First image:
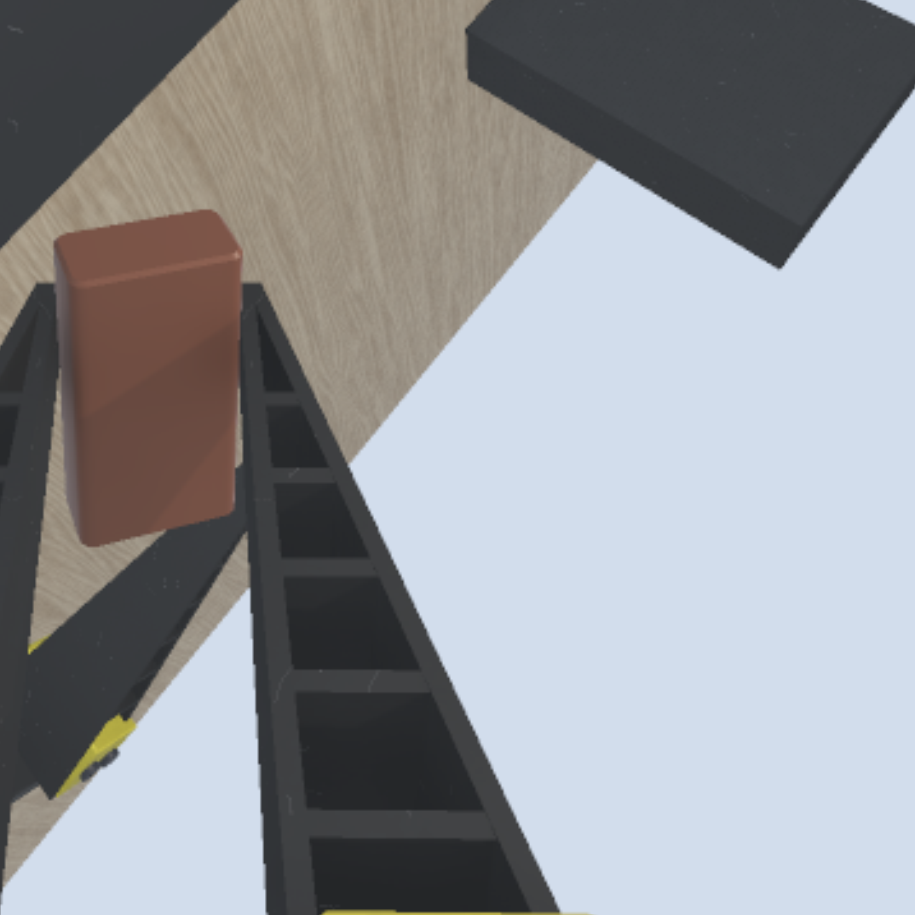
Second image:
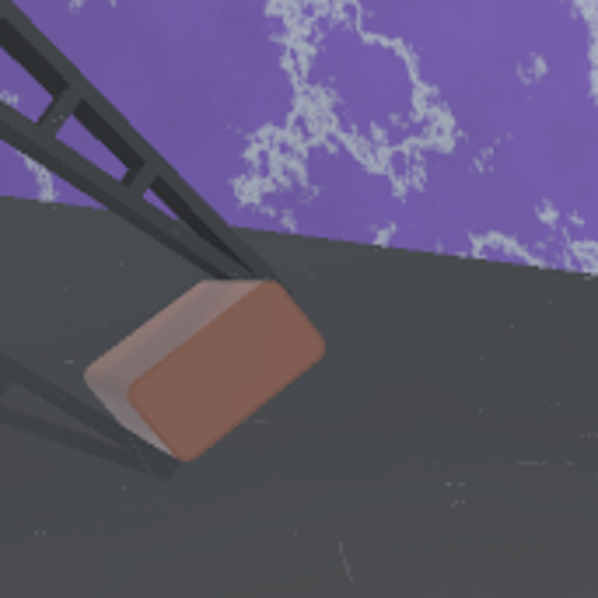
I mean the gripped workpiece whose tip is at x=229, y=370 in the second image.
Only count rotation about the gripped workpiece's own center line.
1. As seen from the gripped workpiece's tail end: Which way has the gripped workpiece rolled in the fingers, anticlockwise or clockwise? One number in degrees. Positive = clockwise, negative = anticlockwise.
-18
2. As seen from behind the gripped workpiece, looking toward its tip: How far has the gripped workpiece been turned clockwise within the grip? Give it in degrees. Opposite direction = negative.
-18
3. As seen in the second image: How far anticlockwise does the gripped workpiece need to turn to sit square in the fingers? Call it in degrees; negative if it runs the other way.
+18
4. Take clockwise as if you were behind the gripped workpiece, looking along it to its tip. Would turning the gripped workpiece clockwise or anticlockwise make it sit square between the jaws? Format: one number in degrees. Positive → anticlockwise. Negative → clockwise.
-18
